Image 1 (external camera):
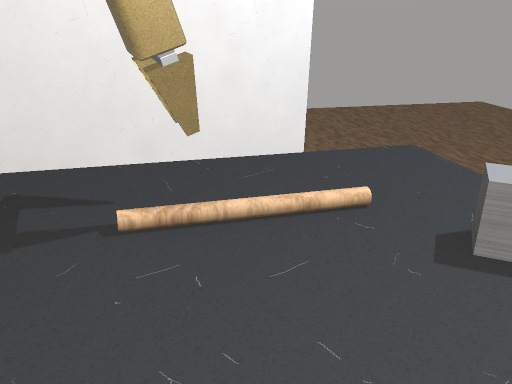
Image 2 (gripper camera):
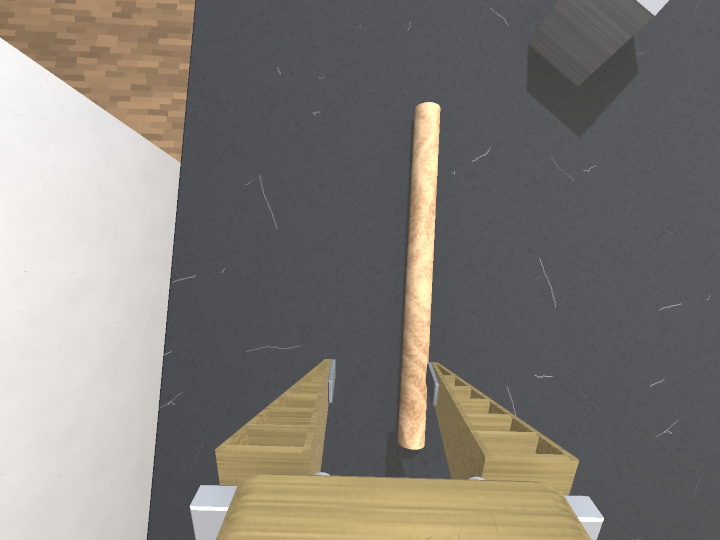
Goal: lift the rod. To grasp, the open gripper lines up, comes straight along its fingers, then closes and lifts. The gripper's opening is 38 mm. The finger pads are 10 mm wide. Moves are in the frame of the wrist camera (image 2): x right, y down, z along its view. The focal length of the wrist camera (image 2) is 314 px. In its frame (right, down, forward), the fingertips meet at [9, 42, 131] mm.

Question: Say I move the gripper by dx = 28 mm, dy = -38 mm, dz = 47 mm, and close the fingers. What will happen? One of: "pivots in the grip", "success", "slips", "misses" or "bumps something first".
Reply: misses

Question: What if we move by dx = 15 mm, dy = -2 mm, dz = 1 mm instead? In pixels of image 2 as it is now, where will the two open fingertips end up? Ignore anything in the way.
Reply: [371, 364] and [461, 366]

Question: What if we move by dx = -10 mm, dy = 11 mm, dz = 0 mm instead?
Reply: [310, 394] and [401, 397]

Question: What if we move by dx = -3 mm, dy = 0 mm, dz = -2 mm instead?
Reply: [328, 370] and [420, 373]

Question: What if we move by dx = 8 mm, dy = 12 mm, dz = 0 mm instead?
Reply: [353, 397] and [444, 399]

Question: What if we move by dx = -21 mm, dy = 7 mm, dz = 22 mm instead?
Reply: [296, 369] and [374, 372]

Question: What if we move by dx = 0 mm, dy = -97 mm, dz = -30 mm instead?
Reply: [327, 98] and [446, 101]

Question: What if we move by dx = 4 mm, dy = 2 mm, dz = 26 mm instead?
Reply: [348, 356] and [423, 358]
